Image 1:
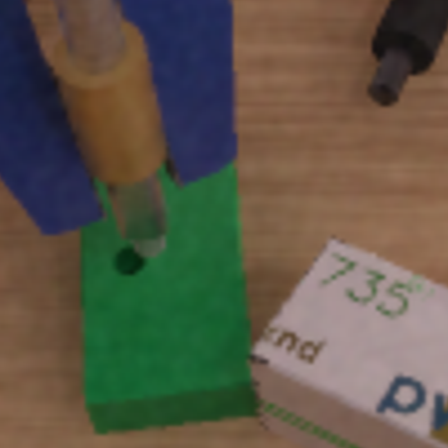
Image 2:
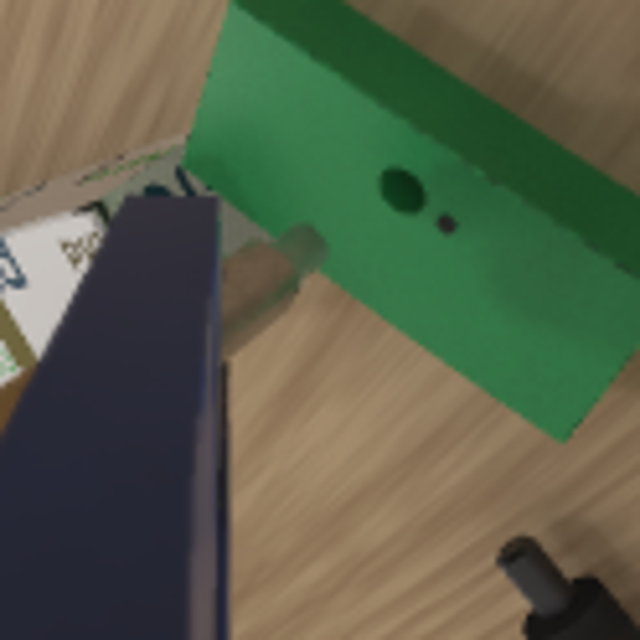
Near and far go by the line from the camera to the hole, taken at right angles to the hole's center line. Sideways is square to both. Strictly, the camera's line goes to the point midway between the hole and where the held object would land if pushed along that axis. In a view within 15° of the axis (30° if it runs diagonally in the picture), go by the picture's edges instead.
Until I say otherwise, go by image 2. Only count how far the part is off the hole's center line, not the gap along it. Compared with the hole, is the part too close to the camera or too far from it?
Too far
